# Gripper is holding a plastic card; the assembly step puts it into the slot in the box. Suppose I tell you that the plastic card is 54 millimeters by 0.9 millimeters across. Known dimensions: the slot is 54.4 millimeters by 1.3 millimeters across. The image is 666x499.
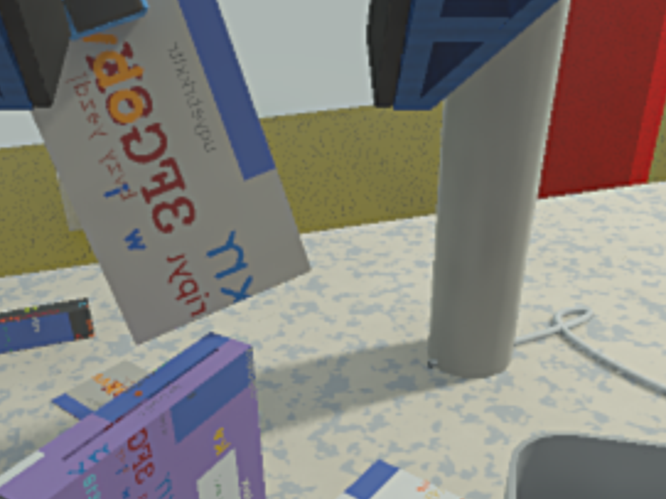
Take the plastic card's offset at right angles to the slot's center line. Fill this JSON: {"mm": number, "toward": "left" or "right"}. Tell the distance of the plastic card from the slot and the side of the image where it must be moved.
{"mm": 23.7, "toward": "left"}
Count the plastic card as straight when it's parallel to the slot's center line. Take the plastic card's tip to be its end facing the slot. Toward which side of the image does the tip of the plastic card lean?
Right
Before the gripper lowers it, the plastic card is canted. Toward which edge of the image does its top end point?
Left
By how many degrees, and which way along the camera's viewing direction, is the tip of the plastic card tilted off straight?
15° toward the camera
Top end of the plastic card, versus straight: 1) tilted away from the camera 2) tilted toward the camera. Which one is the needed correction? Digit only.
2
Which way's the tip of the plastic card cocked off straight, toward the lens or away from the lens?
Toward
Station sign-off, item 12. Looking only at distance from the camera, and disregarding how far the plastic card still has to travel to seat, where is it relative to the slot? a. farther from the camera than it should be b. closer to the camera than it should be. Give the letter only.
a
